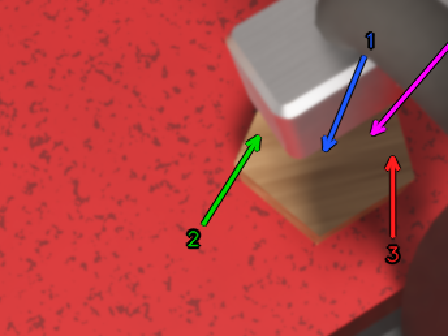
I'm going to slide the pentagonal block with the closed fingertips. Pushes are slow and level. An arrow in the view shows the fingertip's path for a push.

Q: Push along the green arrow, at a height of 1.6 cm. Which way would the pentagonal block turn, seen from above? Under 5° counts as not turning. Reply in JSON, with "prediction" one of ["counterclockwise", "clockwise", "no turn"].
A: {"prediction": "clockwise"}
